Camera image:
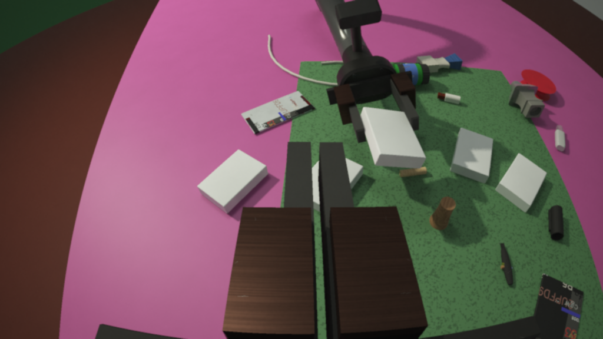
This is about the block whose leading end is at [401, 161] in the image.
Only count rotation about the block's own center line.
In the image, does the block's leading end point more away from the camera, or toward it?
toward
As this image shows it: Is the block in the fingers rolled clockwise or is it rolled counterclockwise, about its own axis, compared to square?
clockwise
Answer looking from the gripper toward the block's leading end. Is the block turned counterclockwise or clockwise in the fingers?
counterclockwise
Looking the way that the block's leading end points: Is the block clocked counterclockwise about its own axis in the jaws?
yes
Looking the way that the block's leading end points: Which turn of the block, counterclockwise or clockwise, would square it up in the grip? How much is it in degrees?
clockwise, 23.5°
